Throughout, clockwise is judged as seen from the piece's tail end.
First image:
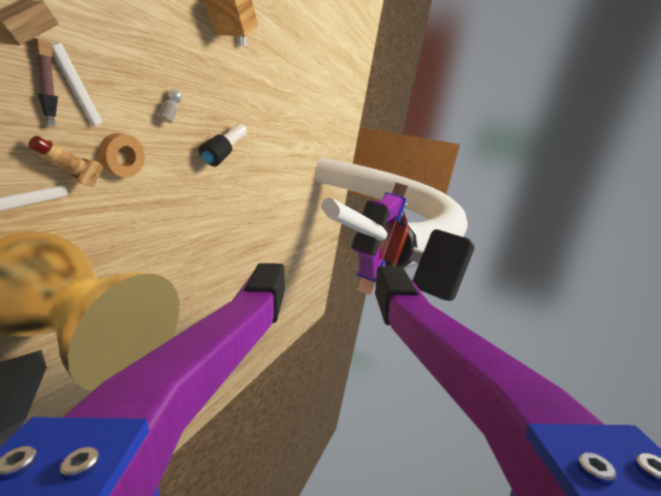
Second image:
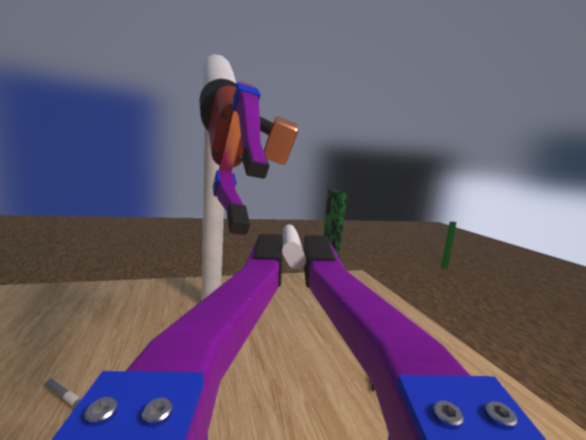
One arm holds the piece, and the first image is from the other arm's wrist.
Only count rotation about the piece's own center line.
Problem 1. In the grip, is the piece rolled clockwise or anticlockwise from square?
anticlockwise
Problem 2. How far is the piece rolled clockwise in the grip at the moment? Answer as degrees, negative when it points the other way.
-31
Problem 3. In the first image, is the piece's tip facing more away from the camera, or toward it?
toward
